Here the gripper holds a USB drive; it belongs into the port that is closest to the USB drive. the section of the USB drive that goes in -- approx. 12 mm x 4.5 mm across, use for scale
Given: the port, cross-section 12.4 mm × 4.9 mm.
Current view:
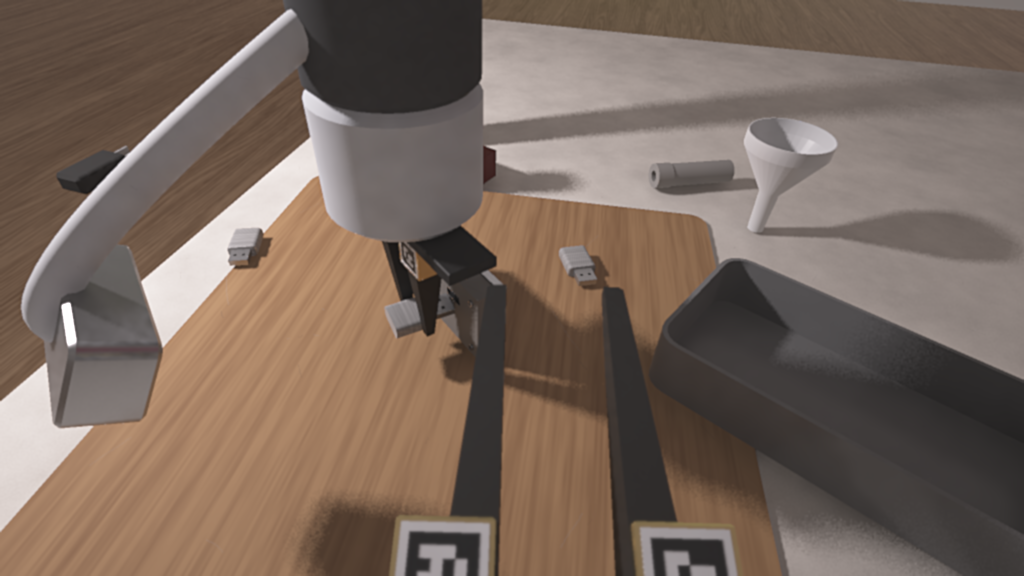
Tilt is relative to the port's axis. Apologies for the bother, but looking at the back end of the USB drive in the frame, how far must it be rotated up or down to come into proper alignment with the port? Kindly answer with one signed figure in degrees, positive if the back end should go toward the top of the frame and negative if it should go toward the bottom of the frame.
-6°
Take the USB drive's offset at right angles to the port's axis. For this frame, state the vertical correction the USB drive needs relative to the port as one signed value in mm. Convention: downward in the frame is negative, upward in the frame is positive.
+3 mm
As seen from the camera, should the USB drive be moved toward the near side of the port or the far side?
near
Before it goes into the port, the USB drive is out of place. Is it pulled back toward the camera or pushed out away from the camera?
Pushed out
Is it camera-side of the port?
No.
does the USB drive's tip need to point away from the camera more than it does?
yes
